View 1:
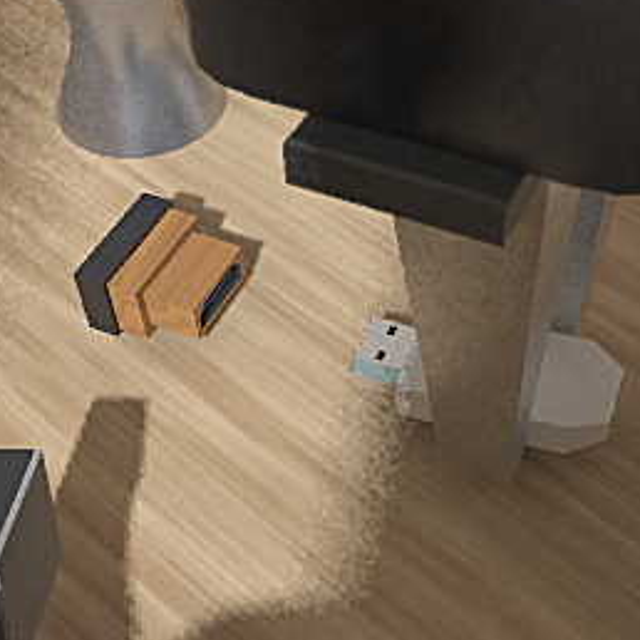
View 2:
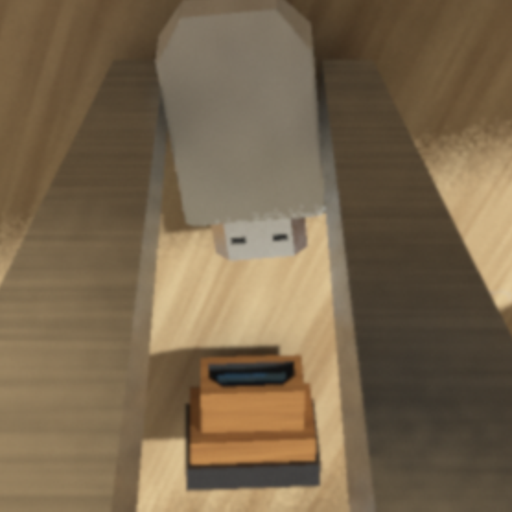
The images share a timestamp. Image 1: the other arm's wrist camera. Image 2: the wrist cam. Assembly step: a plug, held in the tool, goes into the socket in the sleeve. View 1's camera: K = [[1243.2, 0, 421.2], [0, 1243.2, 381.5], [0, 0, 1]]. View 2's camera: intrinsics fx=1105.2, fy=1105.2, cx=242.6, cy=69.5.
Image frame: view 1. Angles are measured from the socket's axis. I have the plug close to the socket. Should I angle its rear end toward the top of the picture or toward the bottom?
Bottom
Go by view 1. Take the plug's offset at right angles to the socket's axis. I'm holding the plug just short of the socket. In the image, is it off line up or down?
down
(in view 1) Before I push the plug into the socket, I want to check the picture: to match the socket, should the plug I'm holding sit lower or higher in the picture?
higher
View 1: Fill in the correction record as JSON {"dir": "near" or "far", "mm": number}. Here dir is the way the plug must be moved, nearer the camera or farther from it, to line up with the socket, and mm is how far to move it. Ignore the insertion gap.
{"dir": "far", "mm": 0.8}
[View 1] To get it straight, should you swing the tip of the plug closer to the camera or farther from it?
farther
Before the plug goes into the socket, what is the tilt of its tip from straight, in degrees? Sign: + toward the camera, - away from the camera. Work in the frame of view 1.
+3.5°
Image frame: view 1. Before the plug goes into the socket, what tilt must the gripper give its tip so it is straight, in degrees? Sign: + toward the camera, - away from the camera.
-3.5°
